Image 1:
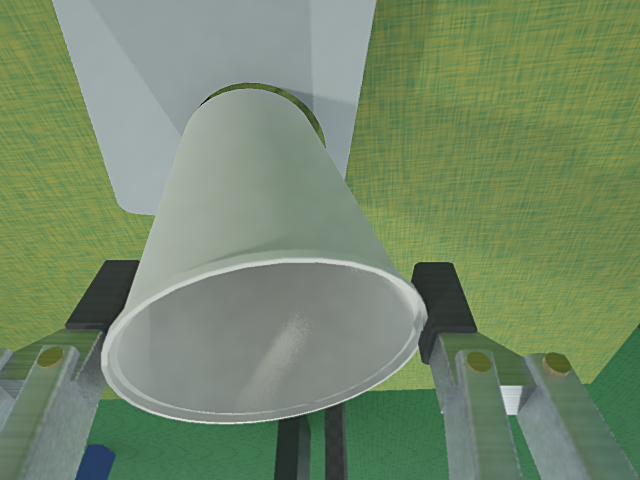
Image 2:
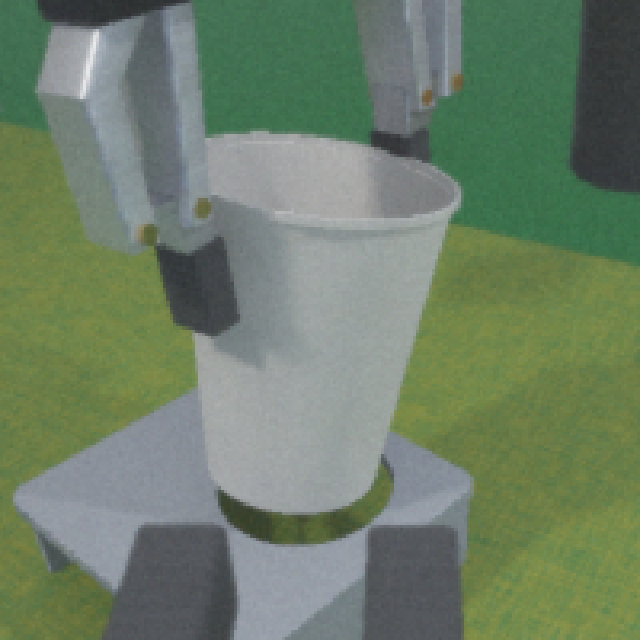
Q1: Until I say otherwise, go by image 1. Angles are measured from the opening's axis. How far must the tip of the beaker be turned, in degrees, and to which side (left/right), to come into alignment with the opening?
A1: 12 degrees, right

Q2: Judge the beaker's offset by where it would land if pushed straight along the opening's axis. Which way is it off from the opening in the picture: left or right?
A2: Left

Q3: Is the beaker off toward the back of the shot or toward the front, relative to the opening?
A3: Toward the front
